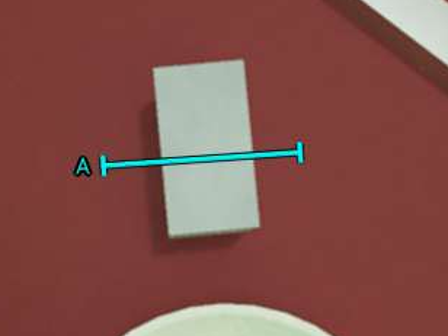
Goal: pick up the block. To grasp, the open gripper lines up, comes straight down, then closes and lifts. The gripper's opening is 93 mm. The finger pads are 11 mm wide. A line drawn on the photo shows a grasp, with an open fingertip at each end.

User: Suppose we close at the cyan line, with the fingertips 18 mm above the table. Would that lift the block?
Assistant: Yes
